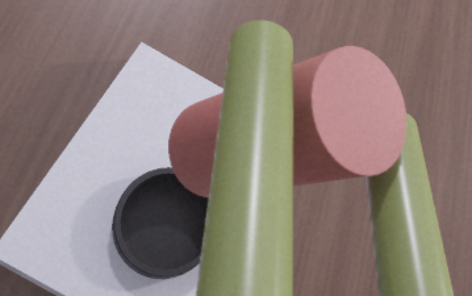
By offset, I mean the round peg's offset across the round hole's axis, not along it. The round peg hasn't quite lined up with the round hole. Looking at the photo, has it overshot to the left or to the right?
It has overshot to the right.
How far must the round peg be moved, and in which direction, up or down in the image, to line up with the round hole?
11 mm down
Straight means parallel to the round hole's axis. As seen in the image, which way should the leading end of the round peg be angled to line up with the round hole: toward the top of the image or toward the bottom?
bottom
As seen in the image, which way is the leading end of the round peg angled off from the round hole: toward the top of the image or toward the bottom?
top
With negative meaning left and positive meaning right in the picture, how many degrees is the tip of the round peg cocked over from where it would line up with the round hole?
-19°
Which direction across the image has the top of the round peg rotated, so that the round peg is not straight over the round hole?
Right
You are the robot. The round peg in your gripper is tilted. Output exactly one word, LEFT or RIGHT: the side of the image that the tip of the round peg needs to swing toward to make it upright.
RIGHT
